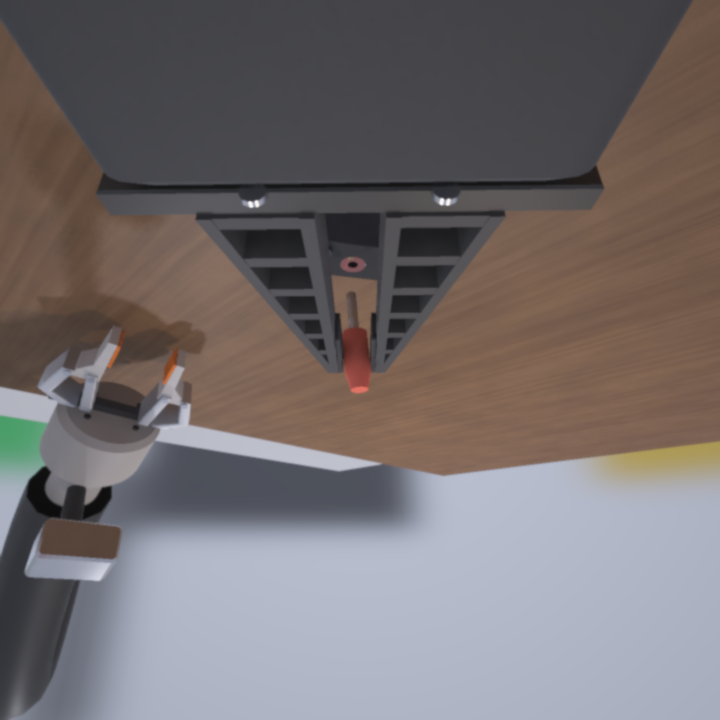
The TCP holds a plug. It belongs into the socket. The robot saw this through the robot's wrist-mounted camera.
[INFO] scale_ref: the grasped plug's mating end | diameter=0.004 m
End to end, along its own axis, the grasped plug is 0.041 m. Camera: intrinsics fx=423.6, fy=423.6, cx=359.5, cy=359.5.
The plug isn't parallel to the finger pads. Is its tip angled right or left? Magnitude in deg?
left, 4°
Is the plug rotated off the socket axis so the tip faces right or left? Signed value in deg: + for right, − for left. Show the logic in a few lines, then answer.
Tip at [350, 293]
30 mm back along its center line: [357, 361]
If it were straight, that would be at [350, 362]
The difference has a component of 6.2 px right
At about 2.7 px/mm, that's 6.2 / 2.7 = 2.3 mm
Its back end leans asin(2.3 / 30) = 4° that way, so its tip points left
Answer: -4
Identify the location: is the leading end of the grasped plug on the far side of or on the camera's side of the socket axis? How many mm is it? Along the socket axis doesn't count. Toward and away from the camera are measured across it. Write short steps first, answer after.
Tip at [350, 293], socket at [352, 264]
Gap along the axis ≈ 12.5 mm
Pushed straight in, it lands at [351, 267]
Its miss has a component of 2.8 px away from the camera
Scale that way ≈ 1.48 px/mm
Offset = 2.8 / 1.48 = 1.9 mm
Answer: far side, 1.9 mm
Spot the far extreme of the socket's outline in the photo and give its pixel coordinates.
[352, 267]
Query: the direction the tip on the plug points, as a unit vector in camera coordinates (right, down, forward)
[-0.08, -0.91, 0.40]
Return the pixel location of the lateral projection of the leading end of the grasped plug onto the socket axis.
[352, 290]
